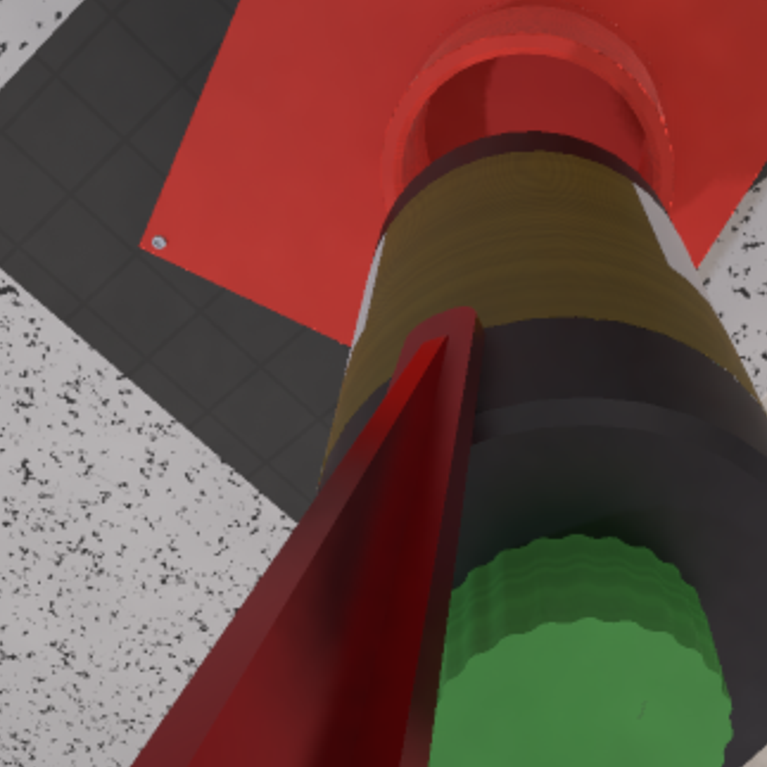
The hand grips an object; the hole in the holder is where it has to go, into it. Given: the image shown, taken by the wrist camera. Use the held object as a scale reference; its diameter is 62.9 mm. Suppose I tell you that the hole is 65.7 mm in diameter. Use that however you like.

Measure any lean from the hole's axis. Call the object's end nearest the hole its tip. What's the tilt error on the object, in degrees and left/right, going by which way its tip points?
6° left
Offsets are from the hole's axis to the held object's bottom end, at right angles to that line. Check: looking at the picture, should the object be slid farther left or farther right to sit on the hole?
Farther left
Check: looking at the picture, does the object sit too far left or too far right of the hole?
Too far right
